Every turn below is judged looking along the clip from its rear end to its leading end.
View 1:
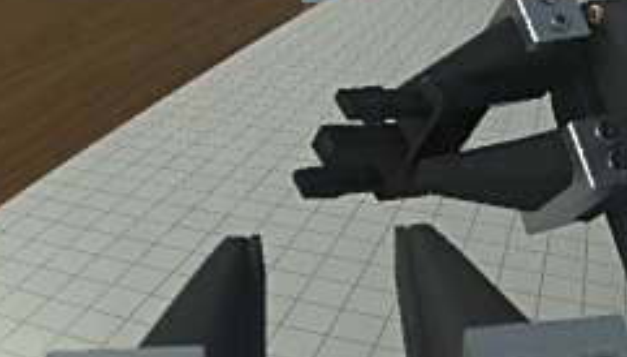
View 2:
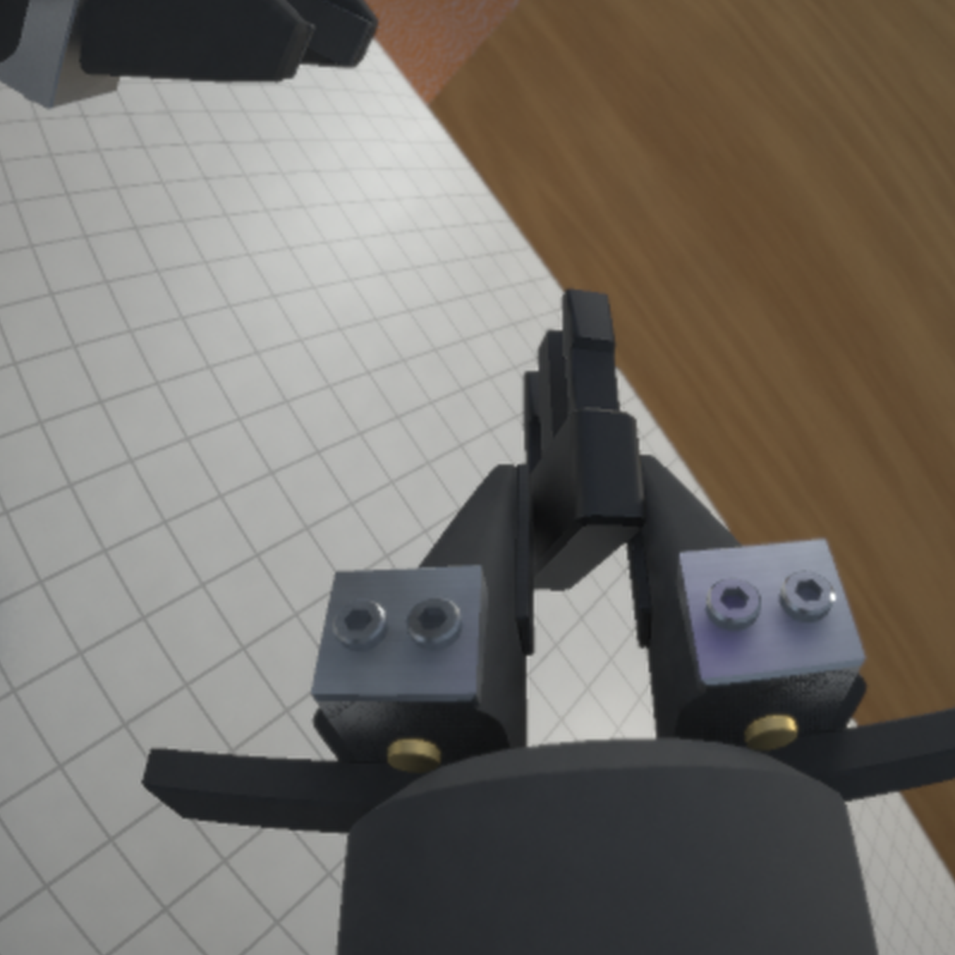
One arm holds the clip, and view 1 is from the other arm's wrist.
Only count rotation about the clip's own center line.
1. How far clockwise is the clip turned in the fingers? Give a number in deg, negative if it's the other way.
19
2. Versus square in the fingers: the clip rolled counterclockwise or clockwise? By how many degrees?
clockwise, 19°
